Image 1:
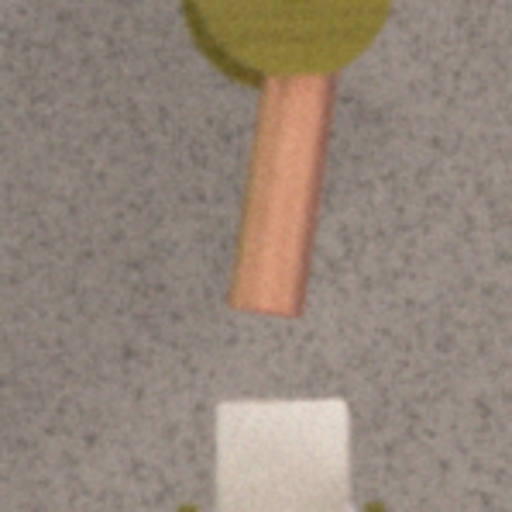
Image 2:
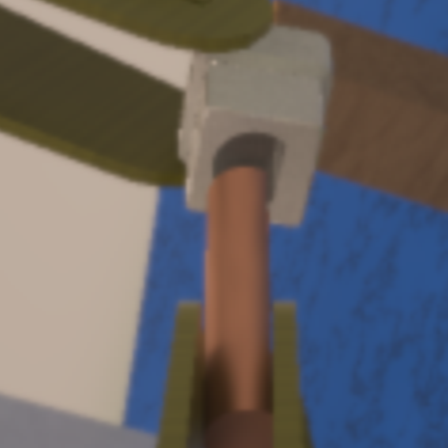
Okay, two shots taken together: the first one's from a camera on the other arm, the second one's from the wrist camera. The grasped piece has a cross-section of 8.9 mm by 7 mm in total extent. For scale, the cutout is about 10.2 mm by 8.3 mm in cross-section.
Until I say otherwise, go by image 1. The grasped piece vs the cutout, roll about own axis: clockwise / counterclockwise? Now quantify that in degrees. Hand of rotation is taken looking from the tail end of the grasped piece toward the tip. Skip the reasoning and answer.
Counterclockwise, 13°
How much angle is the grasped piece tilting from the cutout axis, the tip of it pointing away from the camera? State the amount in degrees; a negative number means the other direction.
-3
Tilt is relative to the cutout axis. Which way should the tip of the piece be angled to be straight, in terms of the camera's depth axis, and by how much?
Away from the camera, 3°
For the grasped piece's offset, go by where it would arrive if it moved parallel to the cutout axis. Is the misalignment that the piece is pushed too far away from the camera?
No
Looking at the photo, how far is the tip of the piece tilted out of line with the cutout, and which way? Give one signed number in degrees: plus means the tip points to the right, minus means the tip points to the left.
-9°
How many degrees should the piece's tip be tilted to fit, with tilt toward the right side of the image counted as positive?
9°
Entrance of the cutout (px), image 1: (282,400)
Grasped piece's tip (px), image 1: (264,312)
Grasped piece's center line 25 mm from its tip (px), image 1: (296,100)
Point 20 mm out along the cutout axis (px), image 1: (280,226)
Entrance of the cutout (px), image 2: (254,168)
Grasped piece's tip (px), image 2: (245,197)
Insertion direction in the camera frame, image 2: [-0.06, -0.40, 0.92]
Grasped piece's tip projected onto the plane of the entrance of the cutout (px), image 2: (246,154)
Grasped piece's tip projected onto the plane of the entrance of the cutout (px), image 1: (265,401)
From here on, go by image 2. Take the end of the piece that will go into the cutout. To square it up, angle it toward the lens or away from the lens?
Away from the lens
